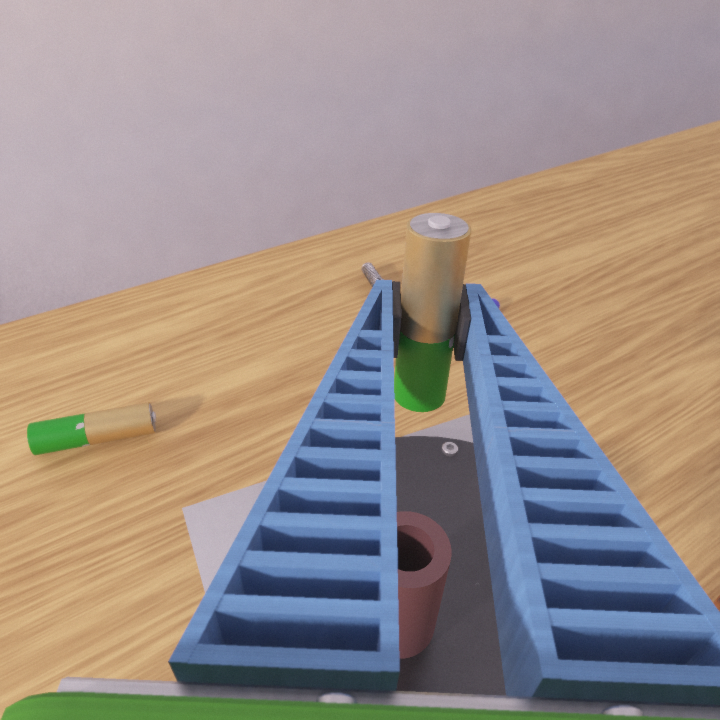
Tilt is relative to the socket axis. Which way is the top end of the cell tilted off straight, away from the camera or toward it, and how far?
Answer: Away from the camera, 2 degrees

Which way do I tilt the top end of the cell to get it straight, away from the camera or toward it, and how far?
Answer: Toward the camera, 2 degrees

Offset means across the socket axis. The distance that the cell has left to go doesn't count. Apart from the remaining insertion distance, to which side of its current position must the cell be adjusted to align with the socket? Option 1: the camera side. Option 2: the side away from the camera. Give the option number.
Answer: 1

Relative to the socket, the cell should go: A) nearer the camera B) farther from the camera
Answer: A

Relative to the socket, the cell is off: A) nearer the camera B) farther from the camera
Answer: B
